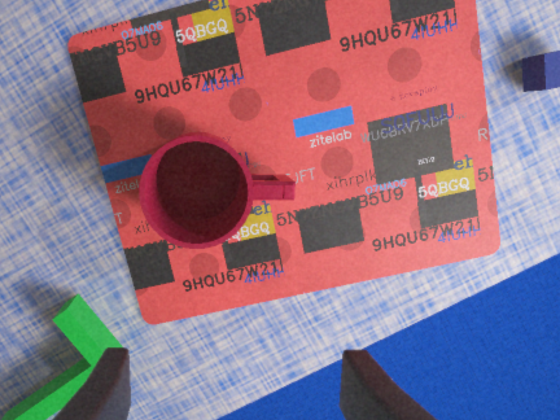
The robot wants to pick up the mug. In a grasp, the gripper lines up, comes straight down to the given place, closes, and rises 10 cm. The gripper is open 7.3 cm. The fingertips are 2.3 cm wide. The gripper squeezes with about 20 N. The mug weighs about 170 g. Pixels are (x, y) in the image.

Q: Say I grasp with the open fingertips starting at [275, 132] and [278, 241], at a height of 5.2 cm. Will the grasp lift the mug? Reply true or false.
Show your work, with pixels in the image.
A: Way in: clear.
The fingers overlap it by 1.1 cm from their tips.
Width at the pads: 1.2 cm
Once gripped, the pads press on it head-on.
Weight: about 170 g
Center of mass: [206, 184], 4.8 cm horizontally from the middle of where it's gripped
The pads can hold that.
Answer: true
